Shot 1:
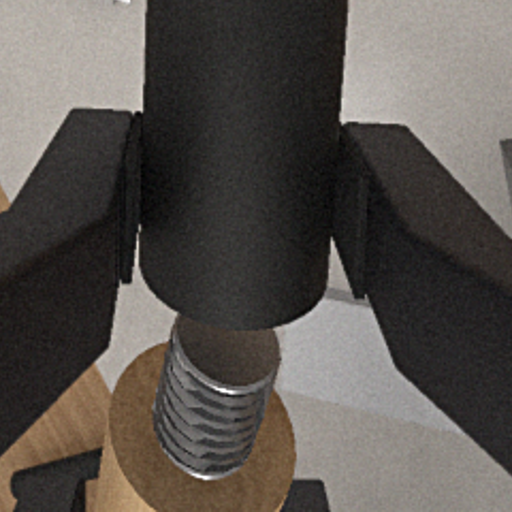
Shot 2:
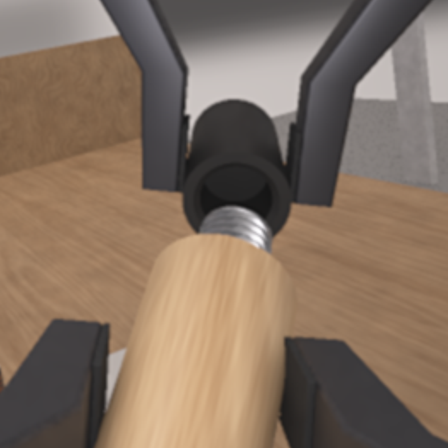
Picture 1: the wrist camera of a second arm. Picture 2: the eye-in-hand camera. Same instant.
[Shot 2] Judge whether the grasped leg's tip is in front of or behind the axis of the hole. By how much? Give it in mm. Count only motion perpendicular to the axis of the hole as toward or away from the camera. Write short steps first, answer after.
Shot 2: tip at (236, 234), hole at (235, 202)
Shot 1: tip at (227, 336), hole at (232, 261)
Let g be the gap along the axis, d the offset away from shot 2's camera, and s the offset to the right in shot 2
s ≈ -0.2 mm
In shot 2 it looks 7.1 mm out along the axis: 0.43 g + 0.9 d = 7.1
In shot 1 it looks 9.7 mm out along the axis: 0.81 g - 0.58 d + 0.02 s = 9.7
Solving: g = 13.1 mm, d = 1.6 mm
Answer: behind, 1.6 mm

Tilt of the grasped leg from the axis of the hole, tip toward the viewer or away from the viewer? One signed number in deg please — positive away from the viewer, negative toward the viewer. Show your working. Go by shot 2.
Tip at (236, 234)
50 mm back along its center line: (186, 432)
If it were straight, that would be at (242, 399)
The difference has a component of 42.4 px away from the viewer
At about 5.36 px/mm, that's 42.4 / 5.36 = 7.9 mm
Its rear end leans asin(7.9 / 50) = 9° that way, so its tip points toward the viewer
Answer: -9

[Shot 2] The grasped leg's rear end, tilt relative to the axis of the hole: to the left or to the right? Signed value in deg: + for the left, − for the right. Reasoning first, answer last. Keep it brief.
Tip at (236, 234)
50 mm back along its center line: (186, 432)
If it were straight, that would be at (242, 399)
The difference has a component of 57.6 px to the left
At about 6.76 px/mm, that's 57.6 / 6.76 = 8.5 mm
Its rear end leans asin(8.5 / 50) = 10° that way, so its tip points to the right
Answer: 10
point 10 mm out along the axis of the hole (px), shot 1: (228, 325)
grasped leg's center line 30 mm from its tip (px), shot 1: (188, 475)
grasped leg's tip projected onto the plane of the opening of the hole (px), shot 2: (235, 208)
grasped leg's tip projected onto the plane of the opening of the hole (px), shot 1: (231, 253)
